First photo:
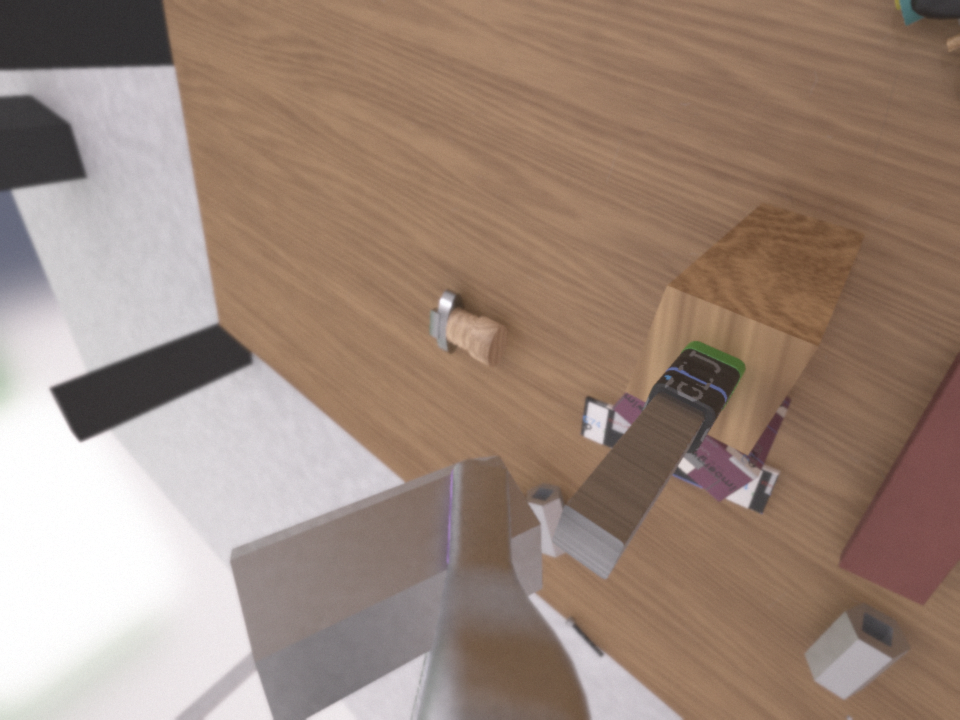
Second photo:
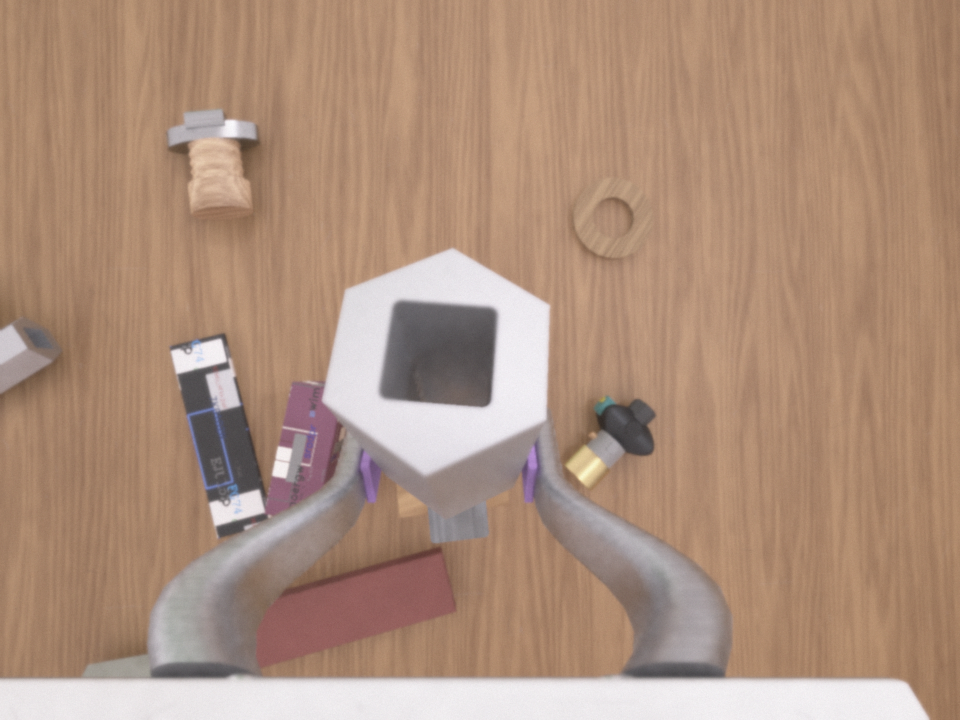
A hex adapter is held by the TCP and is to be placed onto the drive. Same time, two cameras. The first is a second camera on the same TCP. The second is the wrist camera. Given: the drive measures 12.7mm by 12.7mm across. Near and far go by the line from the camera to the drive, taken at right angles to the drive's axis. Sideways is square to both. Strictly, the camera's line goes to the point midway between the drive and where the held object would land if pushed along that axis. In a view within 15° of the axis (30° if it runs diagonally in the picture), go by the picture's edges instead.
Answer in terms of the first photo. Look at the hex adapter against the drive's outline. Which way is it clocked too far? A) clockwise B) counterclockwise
A
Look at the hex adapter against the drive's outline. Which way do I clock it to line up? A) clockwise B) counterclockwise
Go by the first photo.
B
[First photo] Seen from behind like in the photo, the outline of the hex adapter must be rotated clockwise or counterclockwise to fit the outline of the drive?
counterclockwise
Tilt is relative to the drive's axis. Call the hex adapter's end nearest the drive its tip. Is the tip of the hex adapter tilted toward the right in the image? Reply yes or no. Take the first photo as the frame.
yes
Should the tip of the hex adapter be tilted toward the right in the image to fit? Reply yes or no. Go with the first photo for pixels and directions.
no
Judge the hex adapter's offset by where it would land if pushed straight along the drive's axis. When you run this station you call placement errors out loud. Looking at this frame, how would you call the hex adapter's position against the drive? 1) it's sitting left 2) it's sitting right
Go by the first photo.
1
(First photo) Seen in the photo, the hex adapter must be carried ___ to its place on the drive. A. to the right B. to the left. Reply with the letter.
A
